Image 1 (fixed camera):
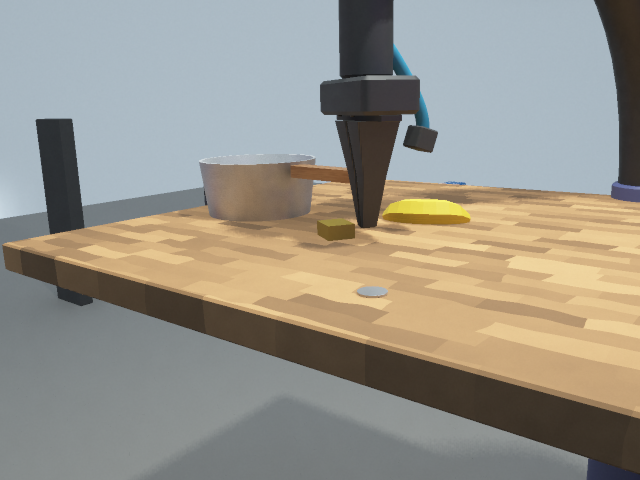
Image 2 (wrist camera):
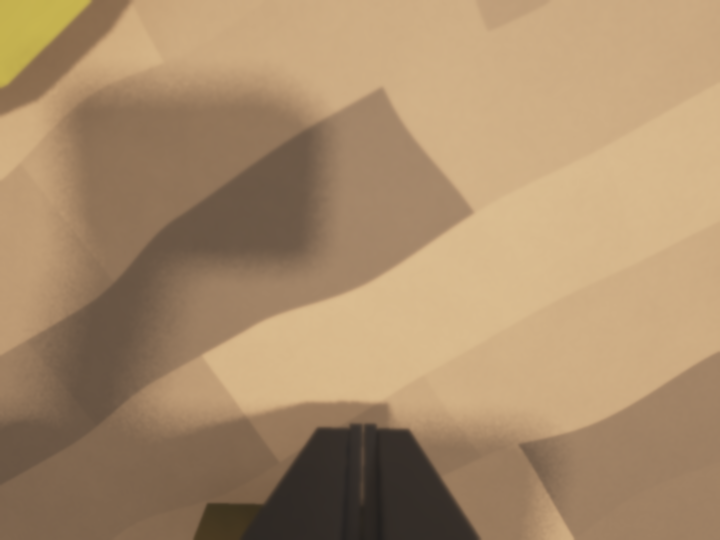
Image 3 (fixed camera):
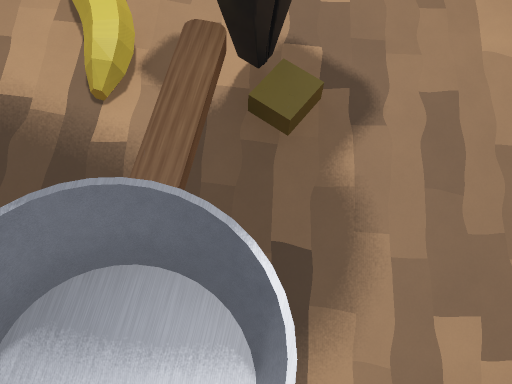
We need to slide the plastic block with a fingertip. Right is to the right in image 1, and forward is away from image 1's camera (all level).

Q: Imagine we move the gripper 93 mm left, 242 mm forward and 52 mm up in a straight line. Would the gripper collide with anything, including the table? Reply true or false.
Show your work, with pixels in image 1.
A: Path of the gripper's tip: (367, 226) to (288, 158)
Height above the table: 10 mm to 62 mm
After 15 mm, a finger hits the pan at (353, 170).
Answer: true
